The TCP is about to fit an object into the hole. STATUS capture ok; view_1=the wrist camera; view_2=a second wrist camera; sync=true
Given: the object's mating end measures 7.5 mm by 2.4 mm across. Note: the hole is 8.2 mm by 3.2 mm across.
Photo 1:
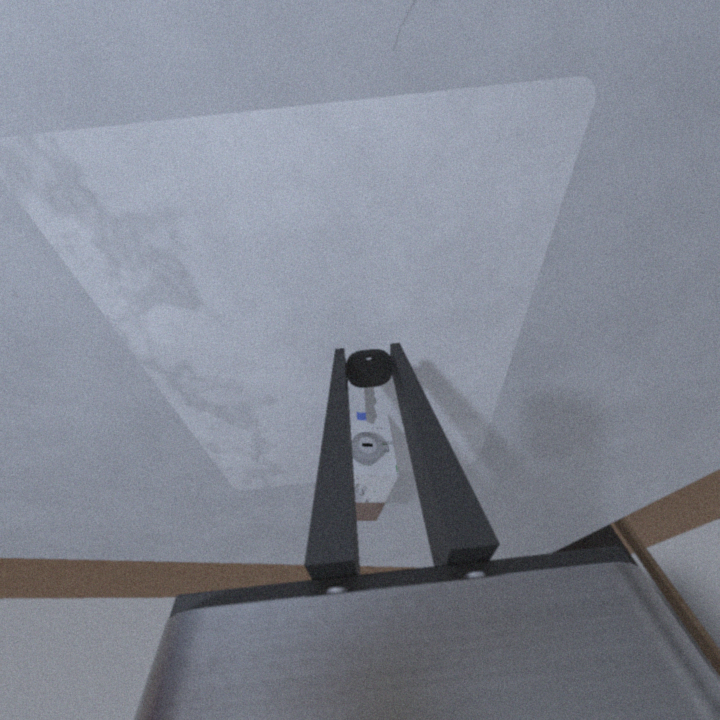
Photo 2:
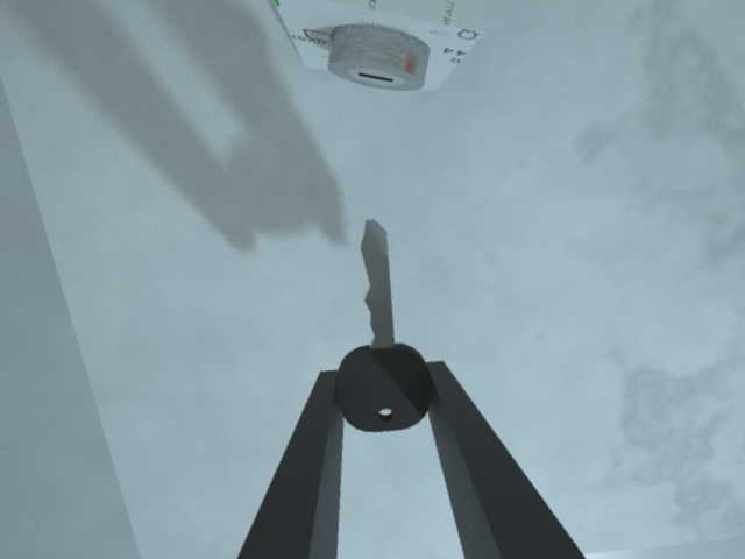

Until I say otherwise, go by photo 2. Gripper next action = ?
Tilt the object's back end 14 degrees to the left, pivoting on its leading end. Shift the object 0.4 cm to the left and 0.5 cm away from the viewer. Then guide it straight in.
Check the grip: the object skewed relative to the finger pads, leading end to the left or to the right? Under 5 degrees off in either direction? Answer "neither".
neither
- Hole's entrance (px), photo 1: [367, 445]
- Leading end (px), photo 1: [372, 422]
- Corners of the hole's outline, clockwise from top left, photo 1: [361, 442], [372, 443], [373, 447], [362, 446]
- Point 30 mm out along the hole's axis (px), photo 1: [376, 418]
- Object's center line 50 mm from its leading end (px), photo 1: [368, 362]
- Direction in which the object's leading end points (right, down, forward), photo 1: [0.06, 0.78, 0.63]
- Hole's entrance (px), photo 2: [375, 77]
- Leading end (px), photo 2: [370, 219]
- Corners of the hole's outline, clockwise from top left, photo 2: [358, 72], [393, 78], [392, 82], [358, 75]
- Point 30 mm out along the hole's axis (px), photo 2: [355, 204]
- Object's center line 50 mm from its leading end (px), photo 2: [385, 403]
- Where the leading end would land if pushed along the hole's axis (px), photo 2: [394, 74]
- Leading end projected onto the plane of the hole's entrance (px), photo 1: [362, 451]
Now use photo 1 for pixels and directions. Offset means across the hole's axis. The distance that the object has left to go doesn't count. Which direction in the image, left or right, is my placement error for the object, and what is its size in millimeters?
Left, 2 mm
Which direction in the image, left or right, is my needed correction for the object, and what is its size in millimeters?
Right, 2 mm
